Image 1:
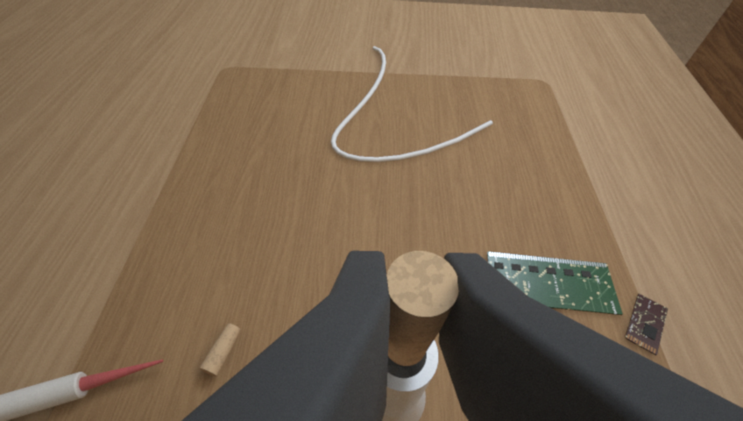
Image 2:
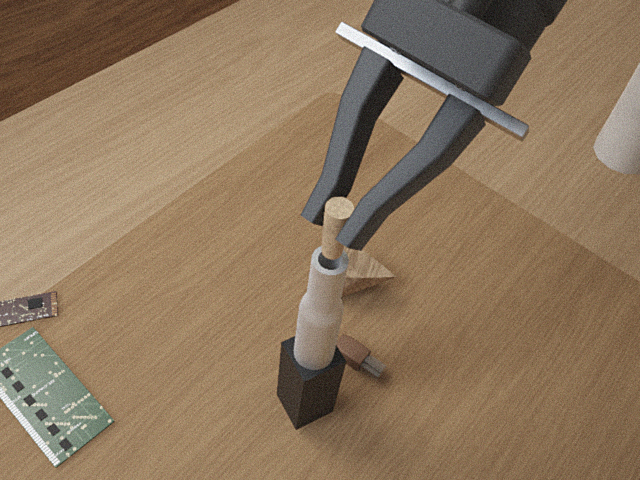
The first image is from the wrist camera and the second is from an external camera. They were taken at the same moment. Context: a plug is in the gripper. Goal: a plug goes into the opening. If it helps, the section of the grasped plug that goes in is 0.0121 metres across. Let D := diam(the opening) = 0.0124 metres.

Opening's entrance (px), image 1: (402, 353)
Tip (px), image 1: (405, 343)
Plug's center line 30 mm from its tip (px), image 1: (420, 288)
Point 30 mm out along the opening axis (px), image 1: (416, 304)
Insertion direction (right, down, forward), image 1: [-0.02, 0.61, 0.79]
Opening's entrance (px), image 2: (330, 259)
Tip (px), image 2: (332, 250)
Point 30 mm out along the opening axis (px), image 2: (337, 221)
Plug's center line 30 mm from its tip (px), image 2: (339, 211)
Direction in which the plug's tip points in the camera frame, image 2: [-0.10, 0.60, 0.79]
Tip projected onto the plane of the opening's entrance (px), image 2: (330, 259)
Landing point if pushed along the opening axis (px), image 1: (402, 353)
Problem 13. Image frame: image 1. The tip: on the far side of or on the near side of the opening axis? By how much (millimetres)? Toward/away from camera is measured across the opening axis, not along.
Near side, 0.1 mm
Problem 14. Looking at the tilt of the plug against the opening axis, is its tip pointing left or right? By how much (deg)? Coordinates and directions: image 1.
0°
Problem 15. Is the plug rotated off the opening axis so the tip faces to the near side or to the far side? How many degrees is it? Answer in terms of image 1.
0°
